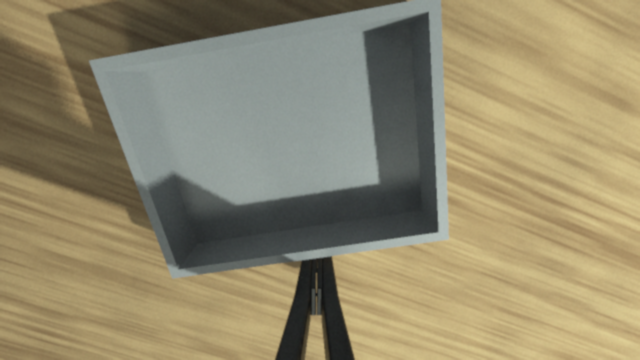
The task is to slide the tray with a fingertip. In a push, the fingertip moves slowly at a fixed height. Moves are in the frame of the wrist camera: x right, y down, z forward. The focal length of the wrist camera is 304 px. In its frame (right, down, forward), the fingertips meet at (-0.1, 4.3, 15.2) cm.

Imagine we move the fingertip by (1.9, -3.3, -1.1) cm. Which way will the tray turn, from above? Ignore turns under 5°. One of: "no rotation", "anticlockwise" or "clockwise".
anticlockwise

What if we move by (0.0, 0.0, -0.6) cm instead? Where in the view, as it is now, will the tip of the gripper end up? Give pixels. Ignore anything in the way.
(316, 270)

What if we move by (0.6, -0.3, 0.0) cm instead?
(328, 260)

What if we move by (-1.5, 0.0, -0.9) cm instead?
(284, 271)

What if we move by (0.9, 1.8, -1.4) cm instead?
(336, 314)

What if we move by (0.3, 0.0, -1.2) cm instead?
(323, 273)

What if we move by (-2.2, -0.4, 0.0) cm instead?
(274, 258)
